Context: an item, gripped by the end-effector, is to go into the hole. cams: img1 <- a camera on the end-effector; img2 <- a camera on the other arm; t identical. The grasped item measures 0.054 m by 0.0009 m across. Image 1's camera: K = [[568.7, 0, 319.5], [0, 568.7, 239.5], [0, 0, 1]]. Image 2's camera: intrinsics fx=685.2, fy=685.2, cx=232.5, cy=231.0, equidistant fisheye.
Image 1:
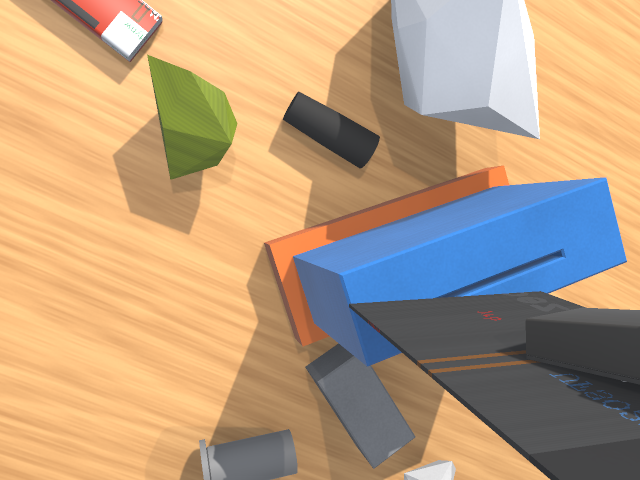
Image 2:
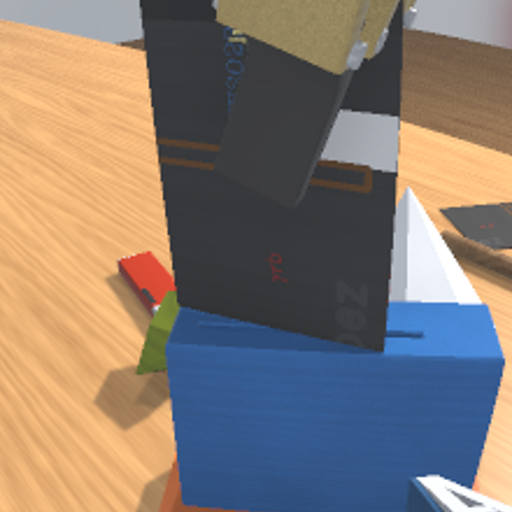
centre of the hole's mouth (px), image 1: (476, 287)
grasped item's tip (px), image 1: (448, 298)
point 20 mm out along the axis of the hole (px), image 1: (520, 298)
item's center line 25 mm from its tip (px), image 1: (502, 326)
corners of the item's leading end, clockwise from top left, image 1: (354, 303), (535, 291), (535, 294), (354, 306)
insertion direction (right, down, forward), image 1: [-0.24, -0.05, 0.97]
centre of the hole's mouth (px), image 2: (310, 330)
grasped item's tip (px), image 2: (276, 328)
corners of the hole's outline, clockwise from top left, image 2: (202, 322), (419, 332), (419, 336), (200, 326)
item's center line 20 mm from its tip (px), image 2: (273, 260)
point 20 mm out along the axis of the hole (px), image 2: (312, 258)
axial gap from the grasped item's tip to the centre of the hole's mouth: 0 mm
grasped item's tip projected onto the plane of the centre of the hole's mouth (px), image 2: (276, 329)
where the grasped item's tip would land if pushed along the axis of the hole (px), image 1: (448, 298)

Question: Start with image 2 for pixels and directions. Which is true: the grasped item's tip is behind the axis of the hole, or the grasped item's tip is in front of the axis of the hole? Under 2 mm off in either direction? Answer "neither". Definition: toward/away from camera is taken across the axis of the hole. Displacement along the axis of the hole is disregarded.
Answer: neither

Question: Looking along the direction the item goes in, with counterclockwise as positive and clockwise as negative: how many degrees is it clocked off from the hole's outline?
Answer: -16°

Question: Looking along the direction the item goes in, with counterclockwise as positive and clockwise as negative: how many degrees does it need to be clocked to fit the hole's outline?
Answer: 16°

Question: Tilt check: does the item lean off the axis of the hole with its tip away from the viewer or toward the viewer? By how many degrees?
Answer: 5 degrees away
